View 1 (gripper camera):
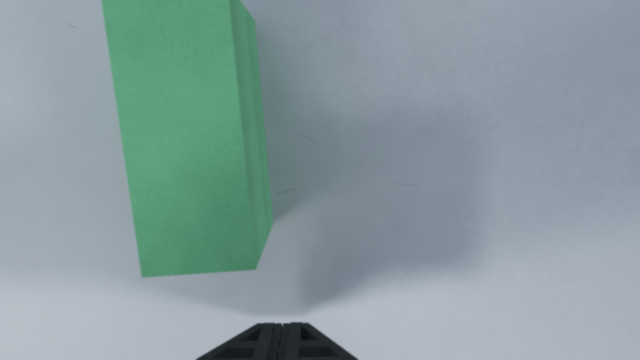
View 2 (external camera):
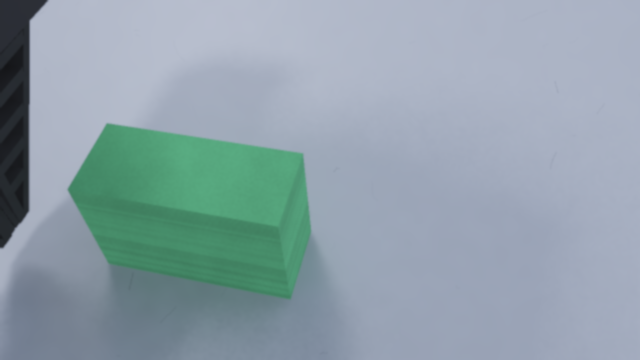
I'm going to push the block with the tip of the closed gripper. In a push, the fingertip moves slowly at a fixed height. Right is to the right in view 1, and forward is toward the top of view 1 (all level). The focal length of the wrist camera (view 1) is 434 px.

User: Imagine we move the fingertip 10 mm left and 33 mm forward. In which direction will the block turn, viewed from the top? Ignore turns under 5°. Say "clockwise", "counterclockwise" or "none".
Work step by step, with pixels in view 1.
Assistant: The push goes from (283, 337) to (241, 217).
In view 1, it goes mostly up.
The center of mass is at (205, 132). Projected to the push's height, it's at (210, 131).
The push's line passes through the center of mass.
Pushing up, through the center of mass, slides it with almost no turn.
Answer: none
